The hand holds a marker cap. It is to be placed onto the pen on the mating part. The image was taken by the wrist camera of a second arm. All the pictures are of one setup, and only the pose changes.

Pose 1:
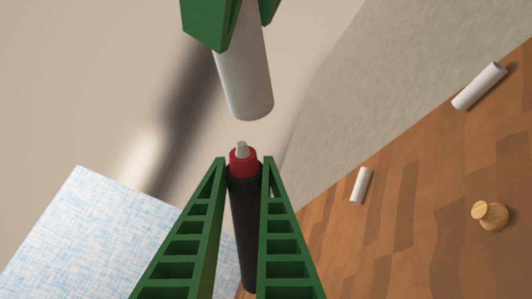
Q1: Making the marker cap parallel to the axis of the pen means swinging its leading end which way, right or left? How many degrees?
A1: left, 6.5°
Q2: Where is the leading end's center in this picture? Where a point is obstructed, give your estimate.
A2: x=252, y=105
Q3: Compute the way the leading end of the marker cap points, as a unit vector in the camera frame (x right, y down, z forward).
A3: [0.14, 0.65, 0.75]
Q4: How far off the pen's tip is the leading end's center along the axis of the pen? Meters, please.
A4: 0.0160 m

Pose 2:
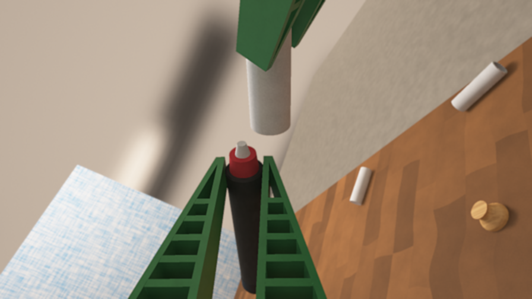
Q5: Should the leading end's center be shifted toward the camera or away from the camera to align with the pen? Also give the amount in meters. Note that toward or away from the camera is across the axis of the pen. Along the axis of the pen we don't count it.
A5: toward, 0.0095 m
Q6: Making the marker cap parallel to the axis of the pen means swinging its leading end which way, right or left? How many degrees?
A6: right, 1.1°
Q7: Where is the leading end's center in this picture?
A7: x=270, y=124
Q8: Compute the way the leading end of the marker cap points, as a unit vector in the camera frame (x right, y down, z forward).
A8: [0.03, 0.81, 0.58]
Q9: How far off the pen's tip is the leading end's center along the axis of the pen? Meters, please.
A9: 0.0010 m

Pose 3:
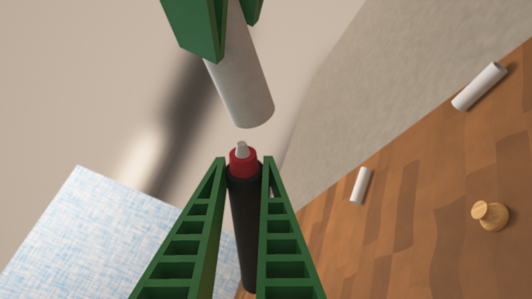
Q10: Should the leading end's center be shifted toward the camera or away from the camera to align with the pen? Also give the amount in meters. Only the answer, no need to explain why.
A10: away, 0.0020 m
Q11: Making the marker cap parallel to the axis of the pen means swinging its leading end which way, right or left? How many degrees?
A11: left, 14.0°
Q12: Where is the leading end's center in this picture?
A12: x=253, y=113
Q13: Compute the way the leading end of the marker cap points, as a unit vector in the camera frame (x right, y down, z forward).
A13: [0.28, 0.68, 0.68]
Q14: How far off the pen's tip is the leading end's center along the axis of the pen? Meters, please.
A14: 0.0140 m

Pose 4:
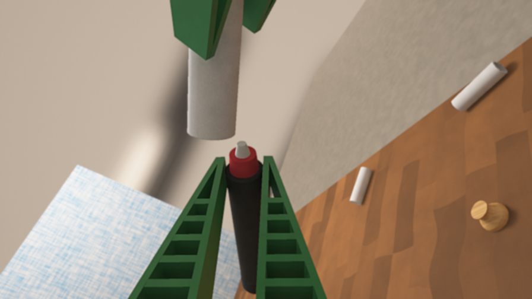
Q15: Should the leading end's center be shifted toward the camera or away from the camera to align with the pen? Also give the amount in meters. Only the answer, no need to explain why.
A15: away, 0.0086 m
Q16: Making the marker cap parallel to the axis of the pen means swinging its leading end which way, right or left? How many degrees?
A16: right, 10.5°
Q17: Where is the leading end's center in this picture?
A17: x=211, y=133
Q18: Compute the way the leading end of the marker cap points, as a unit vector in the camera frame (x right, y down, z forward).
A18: [-0.09, 0.94, 0.33]
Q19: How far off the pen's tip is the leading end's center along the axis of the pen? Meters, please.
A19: 0.0124 m

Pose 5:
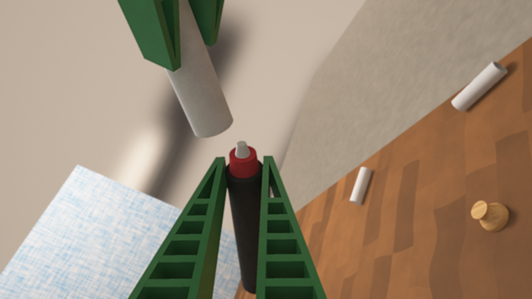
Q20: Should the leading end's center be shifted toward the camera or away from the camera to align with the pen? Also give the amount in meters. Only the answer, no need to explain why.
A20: toward, 0.0087 m
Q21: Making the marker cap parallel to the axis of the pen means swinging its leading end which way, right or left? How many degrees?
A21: left, 12.4°
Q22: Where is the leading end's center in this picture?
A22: x=214, y=126
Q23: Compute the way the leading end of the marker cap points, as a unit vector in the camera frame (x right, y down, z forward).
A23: [0.27, 0.80, 0.53]
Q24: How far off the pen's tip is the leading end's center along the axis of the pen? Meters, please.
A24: 0.0035 m

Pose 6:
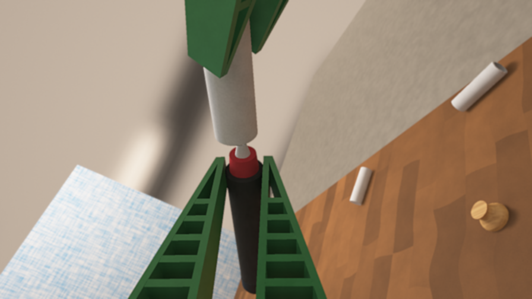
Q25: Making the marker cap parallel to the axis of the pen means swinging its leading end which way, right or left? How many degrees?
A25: 0.0°
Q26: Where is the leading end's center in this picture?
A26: x=236, y=133
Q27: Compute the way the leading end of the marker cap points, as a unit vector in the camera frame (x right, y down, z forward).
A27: [0.05, 0.79, 0.61]
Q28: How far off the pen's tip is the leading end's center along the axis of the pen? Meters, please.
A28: 0.0047 m

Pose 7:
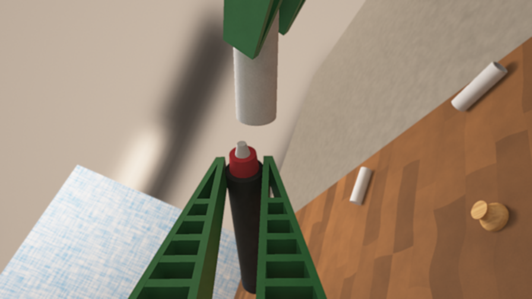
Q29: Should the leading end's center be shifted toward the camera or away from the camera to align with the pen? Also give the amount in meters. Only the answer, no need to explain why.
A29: toward, 0.0115 m
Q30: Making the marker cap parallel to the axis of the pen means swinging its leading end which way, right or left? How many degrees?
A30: right, 3.6°
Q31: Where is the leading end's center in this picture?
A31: x=256, y=116
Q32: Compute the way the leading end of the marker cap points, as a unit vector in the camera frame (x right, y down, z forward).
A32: [-0.01, 0.84, 0.53]
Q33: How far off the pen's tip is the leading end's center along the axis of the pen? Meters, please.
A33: 0.0041 m
